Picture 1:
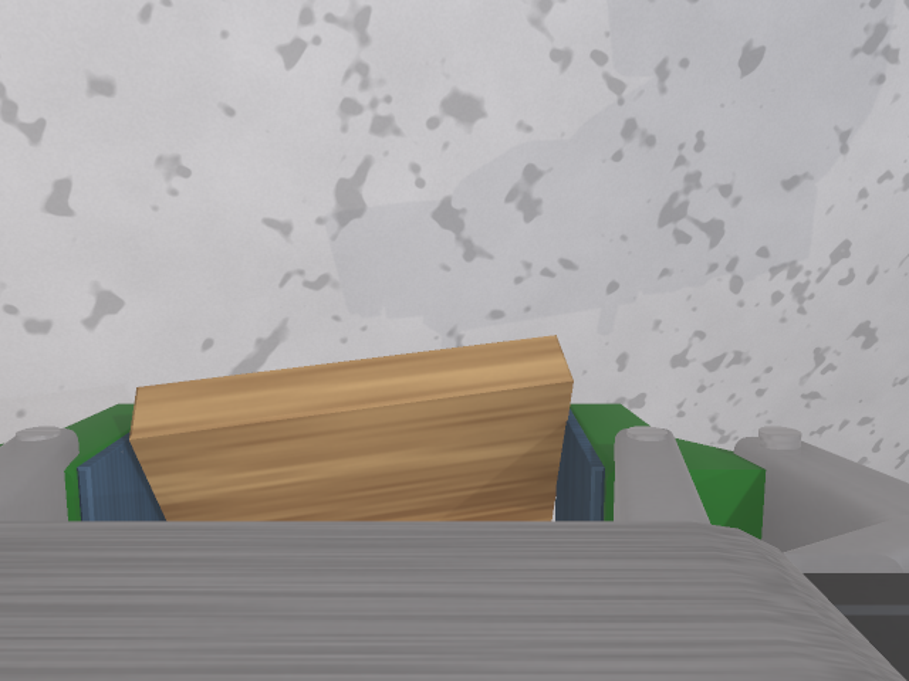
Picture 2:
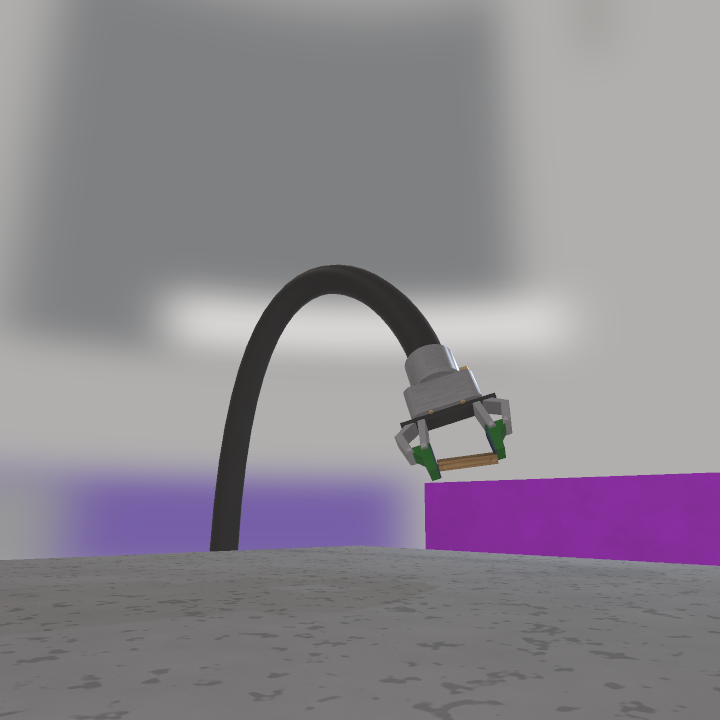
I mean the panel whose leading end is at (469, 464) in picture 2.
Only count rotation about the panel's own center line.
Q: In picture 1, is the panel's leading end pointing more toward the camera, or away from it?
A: away

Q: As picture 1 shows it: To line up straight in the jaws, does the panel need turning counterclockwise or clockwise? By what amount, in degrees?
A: clockwise, 10°
